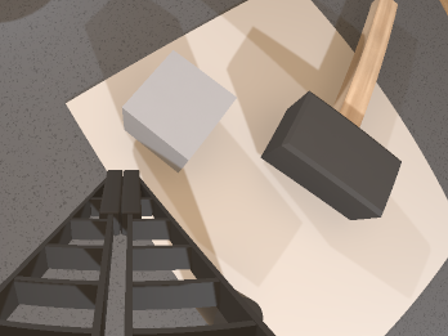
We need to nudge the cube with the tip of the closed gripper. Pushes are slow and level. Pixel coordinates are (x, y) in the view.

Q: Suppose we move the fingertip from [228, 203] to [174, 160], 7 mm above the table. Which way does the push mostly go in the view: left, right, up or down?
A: left

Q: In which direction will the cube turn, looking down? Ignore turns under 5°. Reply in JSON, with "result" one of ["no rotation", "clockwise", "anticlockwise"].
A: {"result": "clockwise"}
